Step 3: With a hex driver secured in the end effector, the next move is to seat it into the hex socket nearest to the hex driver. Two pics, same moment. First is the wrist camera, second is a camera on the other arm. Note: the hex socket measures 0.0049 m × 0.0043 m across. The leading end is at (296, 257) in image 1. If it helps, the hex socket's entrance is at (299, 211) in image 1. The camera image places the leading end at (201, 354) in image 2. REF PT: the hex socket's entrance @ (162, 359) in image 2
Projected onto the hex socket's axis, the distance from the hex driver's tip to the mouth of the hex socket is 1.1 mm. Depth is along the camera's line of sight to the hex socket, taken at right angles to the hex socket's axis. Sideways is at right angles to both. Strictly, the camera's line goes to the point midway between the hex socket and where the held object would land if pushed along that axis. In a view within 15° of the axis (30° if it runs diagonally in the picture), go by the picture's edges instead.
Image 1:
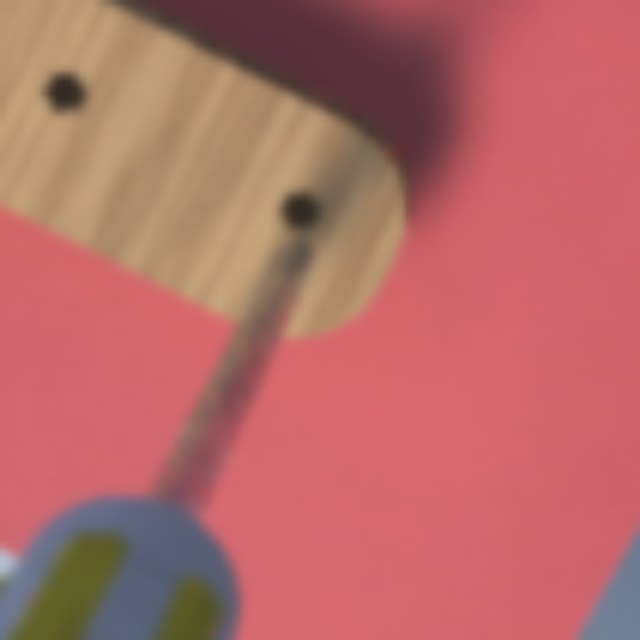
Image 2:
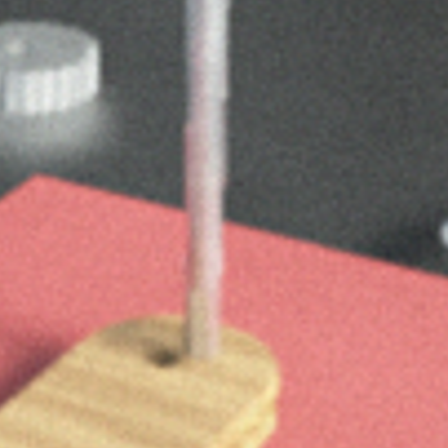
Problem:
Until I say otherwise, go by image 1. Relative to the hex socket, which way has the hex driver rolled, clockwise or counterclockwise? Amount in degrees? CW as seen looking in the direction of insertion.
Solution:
Hard to tell from this view: probably between 6° counterclockwise and 41° counterclockwise. I'd look again from closer, or from another side.

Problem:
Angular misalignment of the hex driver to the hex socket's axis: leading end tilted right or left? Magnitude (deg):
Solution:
0°

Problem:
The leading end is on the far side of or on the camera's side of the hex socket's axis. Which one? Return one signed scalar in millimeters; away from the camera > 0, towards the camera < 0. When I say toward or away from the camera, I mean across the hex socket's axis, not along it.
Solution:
+4

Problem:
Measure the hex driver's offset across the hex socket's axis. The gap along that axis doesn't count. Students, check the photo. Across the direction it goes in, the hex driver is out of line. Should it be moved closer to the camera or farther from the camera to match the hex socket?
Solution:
Closer

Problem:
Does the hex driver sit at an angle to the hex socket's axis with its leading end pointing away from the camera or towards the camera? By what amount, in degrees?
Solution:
0°
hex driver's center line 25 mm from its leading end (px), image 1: (259, 332)
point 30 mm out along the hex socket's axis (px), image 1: (254, 296)
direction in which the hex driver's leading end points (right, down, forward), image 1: [-0.02, -0.17, 0.99]
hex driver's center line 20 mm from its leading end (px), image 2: (204, 210)
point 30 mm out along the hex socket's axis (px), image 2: (165, 141)
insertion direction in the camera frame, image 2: [0.01, 0.92, 0.40]
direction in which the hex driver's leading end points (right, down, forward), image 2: [0.01, 0.92, 0.40]
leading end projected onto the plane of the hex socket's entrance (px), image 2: (200, 361)
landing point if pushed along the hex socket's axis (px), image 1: (297, 254)
